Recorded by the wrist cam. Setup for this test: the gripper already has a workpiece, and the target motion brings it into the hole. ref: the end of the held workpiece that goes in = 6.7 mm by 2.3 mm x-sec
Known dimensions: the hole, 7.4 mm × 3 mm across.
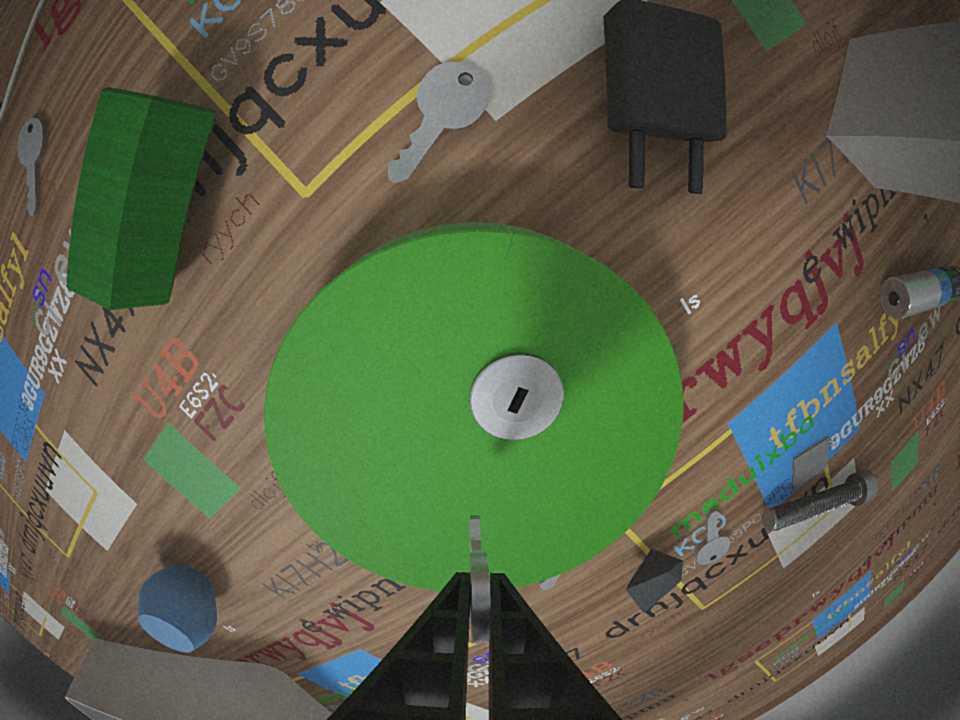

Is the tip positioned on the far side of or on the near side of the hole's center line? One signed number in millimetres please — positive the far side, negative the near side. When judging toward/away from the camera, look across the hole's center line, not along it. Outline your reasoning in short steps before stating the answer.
Tip at x=473, y=518, hole at x=517, y=400
Gap along the axis ≈ 12.8 mm
Pushed straight in, it lands at x=471, y=487
Its miss has a component of 78.7 px to the far side
Scale that way ≈ 3.08 px/mm
Offset = 78.7 / 3.08 = 25.6 mm
Answer: +25.6
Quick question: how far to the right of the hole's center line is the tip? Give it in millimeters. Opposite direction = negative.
-16.0
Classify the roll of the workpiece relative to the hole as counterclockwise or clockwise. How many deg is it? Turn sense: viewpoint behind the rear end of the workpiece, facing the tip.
counterclockwise, 21°
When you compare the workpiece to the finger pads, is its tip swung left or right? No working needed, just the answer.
left
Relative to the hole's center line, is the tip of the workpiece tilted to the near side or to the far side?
far side
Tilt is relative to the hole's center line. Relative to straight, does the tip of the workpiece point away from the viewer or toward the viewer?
away
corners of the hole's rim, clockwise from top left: x=518, y=386, x=529, y=390, x=517, y=414, x=506, y=410
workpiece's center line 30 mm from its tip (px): x=479, y=601
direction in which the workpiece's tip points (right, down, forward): [-0.05, -0.26, 0.96]
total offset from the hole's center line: 30.2 mm
